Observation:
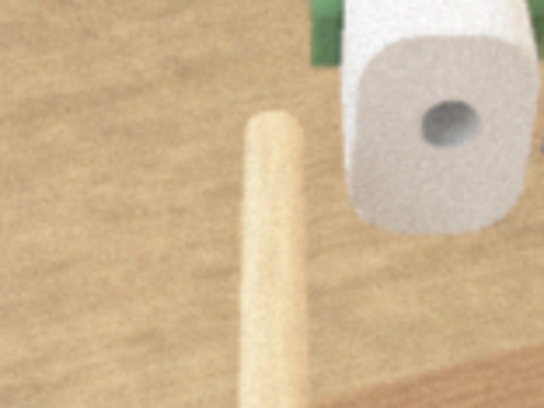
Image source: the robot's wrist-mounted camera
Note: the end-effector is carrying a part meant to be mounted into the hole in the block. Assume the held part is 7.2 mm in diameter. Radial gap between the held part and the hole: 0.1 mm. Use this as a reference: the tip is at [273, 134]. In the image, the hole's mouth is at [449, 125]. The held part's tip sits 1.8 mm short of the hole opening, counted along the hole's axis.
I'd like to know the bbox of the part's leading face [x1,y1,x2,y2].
[244, 111, 302, 157]
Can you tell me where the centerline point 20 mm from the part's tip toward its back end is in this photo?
[273, 241]
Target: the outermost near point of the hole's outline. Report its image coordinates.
[449, 100]
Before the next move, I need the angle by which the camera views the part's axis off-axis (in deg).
37 degrees
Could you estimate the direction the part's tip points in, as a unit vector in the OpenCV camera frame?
[0.01, -0.73, 0.68]
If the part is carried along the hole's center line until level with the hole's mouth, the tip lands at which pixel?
[273, 126]
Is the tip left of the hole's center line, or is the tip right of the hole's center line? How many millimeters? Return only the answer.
left, 21.7 mm
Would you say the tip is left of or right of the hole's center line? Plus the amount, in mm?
left, 21.7 mm
